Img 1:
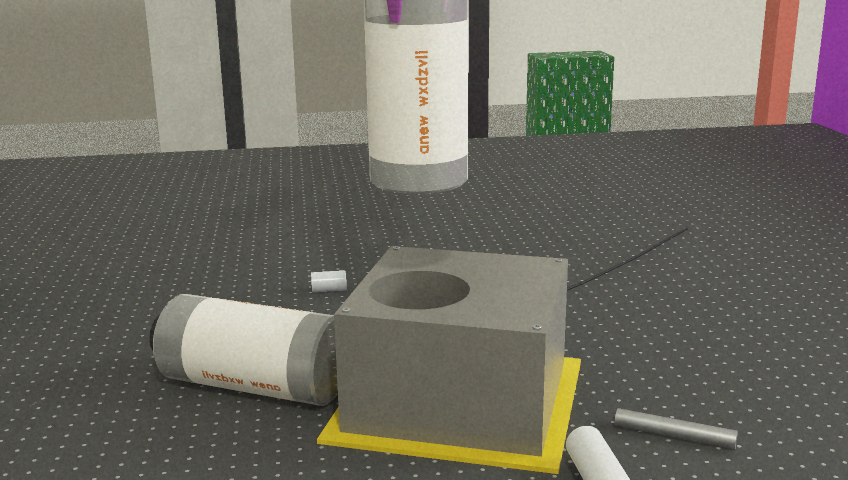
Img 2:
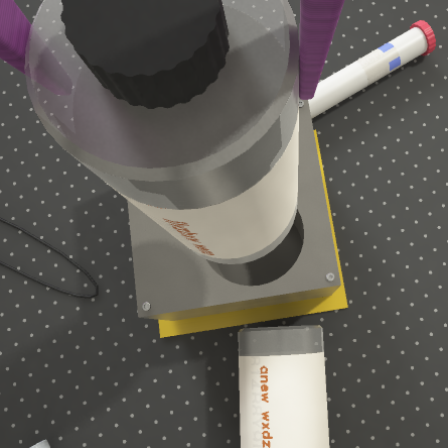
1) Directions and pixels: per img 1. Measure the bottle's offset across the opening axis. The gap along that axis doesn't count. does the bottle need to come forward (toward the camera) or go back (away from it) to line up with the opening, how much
forward, 2 mm
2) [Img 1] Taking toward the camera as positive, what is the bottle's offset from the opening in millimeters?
-2 mm
